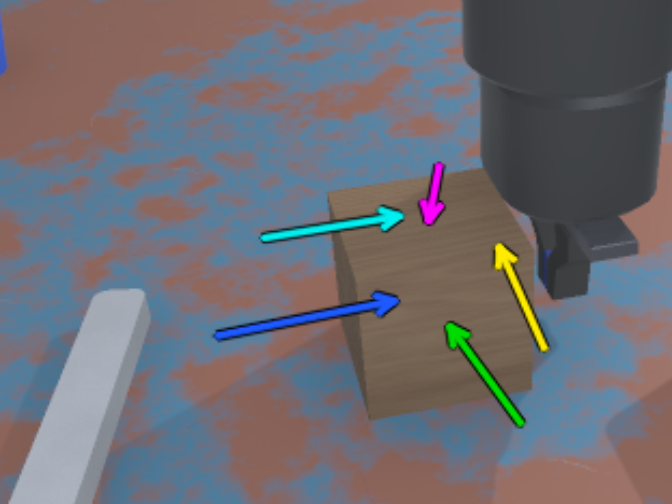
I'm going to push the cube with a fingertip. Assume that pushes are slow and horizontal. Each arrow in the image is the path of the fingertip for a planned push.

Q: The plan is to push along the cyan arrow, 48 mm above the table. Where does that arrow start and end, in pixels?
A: From (263, 237) to (399, 216)

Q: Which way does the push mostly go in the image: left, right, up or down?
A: right

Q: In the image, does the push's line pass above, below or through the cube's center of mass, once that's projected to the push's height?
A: Above it

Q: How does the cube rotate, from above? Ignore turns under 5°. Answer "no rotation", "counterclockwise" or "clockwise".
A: clockwise
